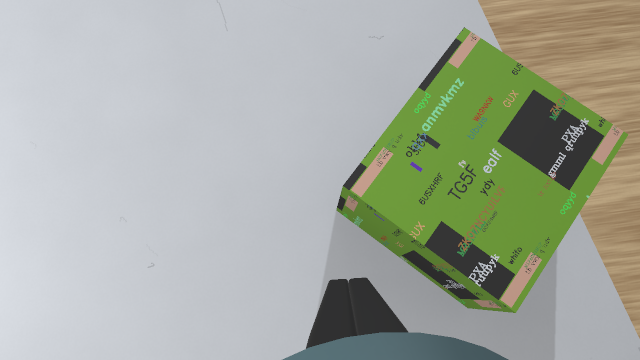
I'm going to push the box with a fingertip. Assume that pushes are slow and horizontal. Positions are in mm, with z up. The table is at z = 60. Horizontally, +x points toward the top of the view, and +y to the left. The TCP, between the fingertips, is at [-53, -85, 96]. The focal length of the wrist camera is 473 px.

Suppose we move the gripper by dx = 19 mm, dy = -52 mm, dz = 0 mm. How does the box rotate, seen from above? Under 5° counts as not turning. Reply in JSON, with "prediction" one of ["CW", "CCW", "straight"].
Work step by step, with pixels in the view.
The push goes from [348, 289] to [522, 222].
In the view, it goes mostly right.
The center of mass is at [466, 176]. Projected to the push's height, it's at [482, 164].
The push's line passes below the center of mass.
Pushing right, below the center of mass, turns it counterclockwise.
Answer: {"prediction": "CCW"}
